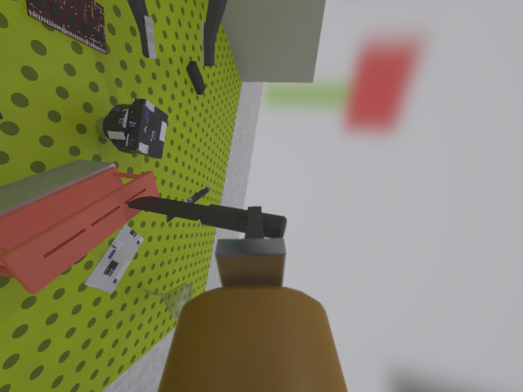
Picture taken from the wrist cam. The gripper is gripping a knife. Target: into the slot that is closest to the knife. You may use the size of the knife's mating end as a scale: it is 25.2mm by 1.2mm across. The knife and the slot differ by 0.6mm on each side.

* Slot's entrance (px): [136, 196]
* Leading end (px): [133, 200]
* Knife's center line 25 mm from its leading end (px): [156, 204]
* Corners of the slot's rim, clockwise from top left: [125, 202], [145, 188], [146, 190], [126, 204]
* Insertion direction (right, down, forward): [-0.97, -0.12, 0.19]
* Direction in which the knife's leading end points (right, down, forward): [-0.96, -0.14, 0.26]
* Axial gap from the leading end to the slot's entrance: 2.9 mm
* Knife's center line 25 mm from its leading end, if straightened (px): [157, 203]

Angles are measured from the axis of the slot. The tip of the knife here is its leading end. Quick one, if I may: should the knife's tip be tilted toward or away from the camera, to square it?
Toward

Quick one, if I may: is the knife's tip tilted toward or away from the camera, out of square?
Away

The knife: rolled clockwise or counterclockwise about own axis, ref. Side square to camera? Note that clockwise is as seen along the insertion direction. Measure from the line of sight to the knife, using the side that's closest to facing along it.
Counterclockwise

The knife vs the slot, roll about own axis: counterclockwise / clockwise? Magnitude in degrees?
9° clockwise

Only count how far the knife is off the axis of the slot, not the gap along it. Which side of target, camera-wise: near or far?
Near.

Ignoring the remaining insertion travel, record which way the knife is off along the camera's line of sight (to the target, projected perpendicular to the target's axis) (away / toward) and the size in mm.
Toward, 5.7 mm

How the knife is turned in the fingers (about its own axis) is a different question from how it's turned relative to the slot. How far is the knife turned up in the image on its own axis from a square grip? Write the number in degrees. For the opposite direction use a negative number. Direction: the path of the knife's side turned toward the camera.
15

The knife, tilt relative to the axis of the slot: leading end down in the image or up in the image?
Up

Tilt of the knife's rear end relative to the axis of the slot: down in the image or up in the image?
Down
